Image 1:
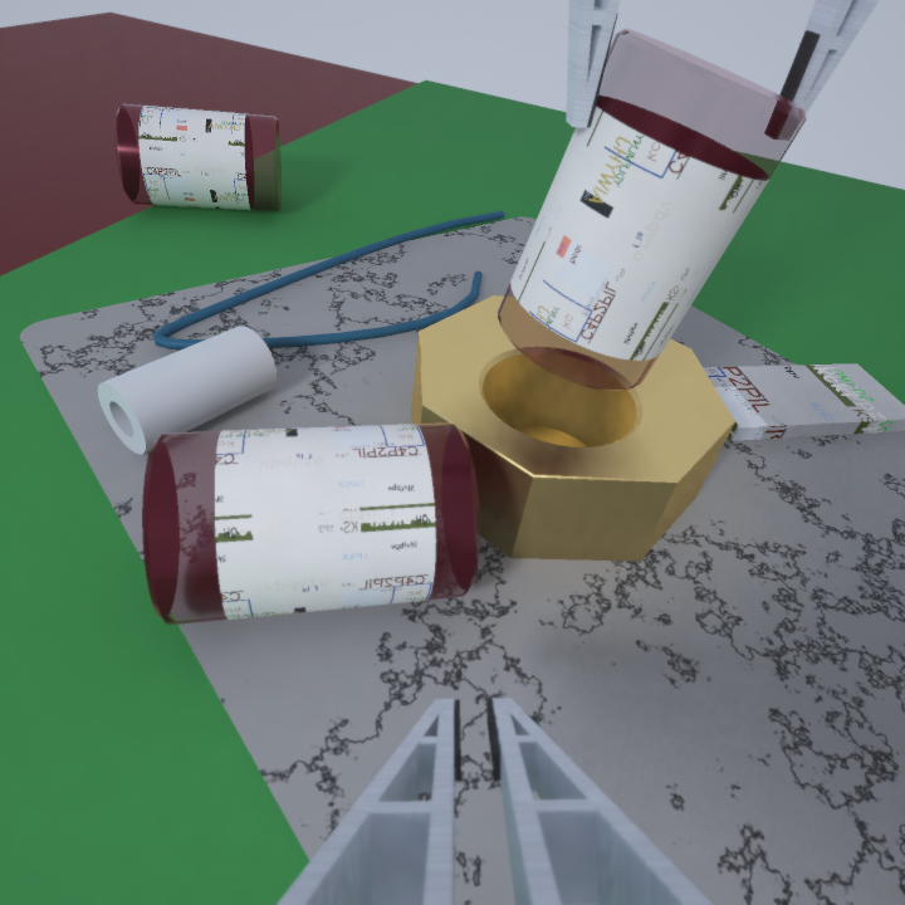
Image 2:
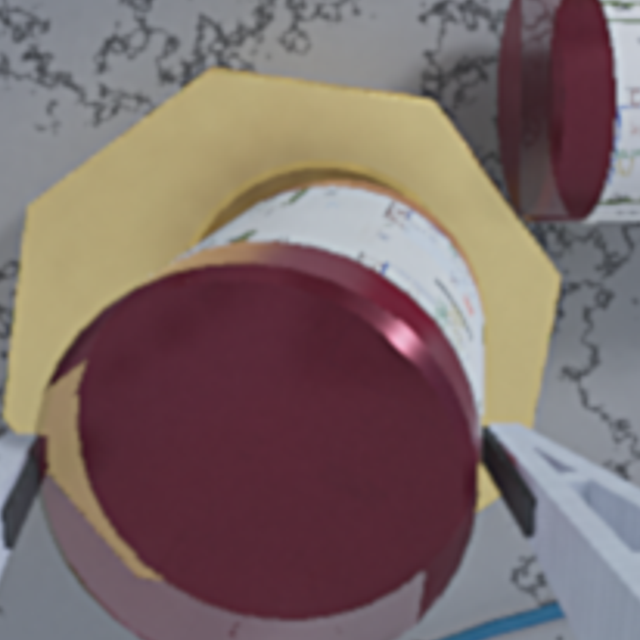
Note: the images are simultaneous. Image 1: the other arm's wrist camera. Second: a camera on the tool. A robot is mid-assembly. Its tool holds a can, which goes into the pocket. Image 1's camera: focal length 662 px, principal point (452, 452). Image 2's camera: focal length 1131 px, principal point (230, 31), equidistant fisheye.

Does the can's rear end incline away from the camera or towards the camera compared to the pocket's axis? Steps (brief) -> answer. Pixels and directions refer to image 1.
If it were straight, the can would be seen about 60° from end-on
It's seen about 66° from end-on
Its rear end leans 66 - 60 = 6° away from the camera, so its leading end points towards the camera
Answer: away
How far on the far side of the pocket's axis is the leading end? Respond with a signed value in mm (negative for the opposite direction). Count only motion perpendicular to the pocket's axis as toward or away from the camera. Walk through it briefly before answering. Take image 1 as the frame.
Image 1: leading end at (570, 344), pocket at (560, 392)
Image 2: leading end at (340, 320), pocket at (320, 302)
Let g be the gap along the axis, d the offset away from image 1's camera, and s the offset to the right in image 1
s ≈ -1.4 mm
In image 1 it looks 19.1 mm out along the axis: 0.83 g + 0.56 d = 19.1
In image 2 it looks 2.9 mm across the axis (right is positive): -0.72 d - 0.69 s = 2.9
Solving: g = 24.8 mm, d = -2.7 mm
Answer: -2.7
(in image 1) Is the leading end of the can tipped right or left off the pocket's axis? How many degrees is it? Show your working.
Leading end at (570, 344)
50 mm back along its center line: (632, 225)
If it were straight, that would be at (604, 220)
The difference has a component of 28.3 px right
At about 2.92 px/mm, that's 28.3 / 2.92 = 9.7 mm
Its rear end leans asin(9.7 / 50) = 11° that way, so its leading end points left
Answer: left, 11°
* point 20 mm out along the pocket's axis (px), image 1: (571, 352)
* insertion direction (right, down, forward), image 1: [-0.12, 0.74, 0.66]
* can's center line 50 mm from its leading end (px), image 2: (304, 384)
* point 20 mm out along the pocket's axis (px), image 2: (327, 322)
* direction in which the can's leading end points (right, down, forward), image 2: [0.22, 0.02, 0.98]
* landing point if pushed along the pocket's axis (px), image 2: (330, 295)
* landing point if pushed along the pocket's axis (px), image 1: (556, 394)
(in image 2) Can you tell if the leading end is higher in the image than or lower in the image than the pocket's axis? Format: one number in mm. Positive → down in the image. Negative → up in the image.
-1.7
